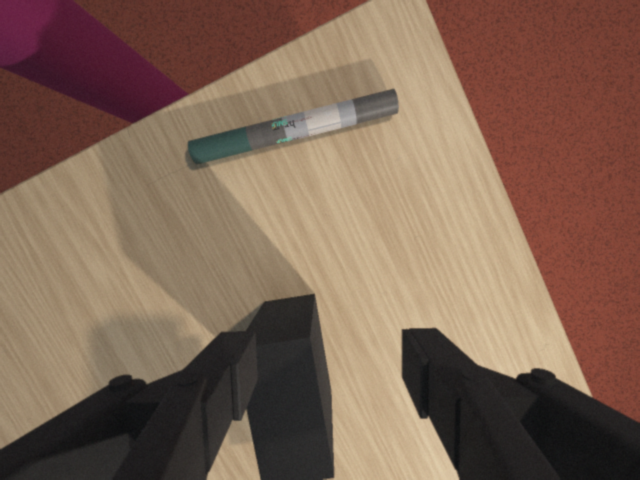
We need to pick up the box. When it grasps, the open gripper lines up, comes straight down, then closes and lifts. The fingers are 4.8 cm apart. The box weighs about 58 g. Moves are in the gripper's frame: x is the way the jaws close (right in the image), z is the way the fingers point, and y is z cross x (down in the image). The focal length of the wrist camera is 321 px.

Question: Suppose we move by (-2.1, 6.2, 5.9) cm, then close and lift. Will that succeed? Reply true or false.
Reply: true
